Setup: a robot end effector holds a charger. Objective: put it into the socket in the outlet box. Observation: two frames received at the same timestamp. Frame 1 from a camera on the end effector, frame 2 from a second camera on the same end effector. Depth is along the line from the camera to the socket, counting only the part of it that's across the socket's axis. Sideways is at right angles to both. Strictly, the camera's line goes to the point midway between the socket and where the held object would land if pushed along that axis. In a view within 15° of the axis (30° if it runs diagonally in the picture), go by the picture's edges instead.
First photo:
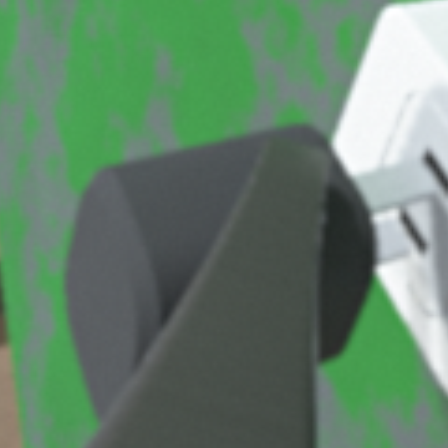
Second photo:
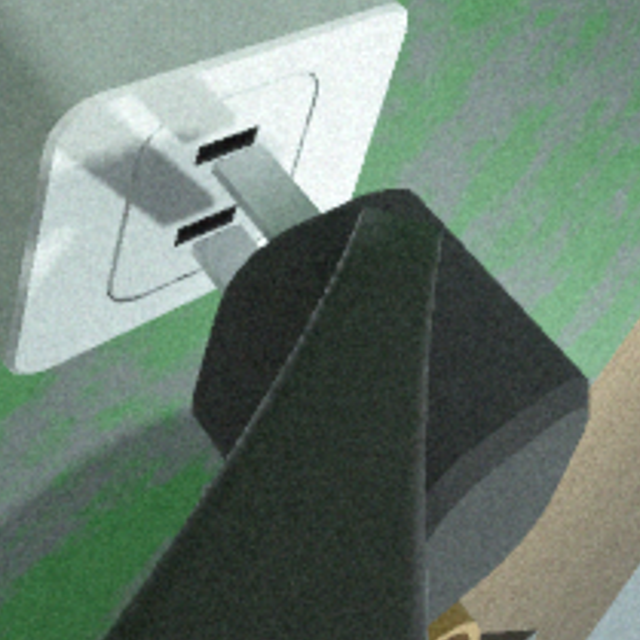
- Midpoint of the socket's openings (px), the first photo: (424, 202)
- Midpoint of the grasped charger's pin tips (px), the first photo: (415, 205)
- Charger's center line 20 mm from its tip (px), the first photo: (297, 243)
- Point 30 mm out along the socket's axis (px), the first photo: (242, 260)
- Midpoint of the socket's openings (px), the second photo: (216, 186)
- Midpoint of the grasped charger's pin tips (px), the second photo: (224, 196)
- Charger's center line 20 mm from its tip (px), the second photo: (325, 321)
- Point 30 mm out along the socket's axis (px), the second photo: (371, 378)
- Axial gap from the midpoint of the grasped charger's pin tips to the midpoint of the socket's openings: 1.8 mm
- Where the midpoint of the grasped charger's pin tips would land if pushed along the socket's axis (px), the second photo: (216, 186)
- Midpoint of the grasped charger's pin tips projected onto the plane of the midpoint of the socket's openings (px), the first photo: (425, 202)

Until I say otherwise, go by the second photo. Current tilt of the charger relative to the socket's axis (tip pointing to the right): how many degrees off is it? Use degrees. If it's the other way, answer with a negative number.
0

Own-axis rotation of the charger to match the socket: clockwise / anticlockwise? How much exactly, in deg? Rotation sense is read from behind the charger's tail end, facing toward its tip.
0 deg

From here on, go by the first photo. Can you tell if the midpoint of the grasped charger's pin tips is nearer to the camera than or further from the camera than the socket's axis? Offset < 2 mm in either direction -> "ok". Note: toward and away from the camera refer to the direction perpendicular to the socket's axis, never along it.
ok
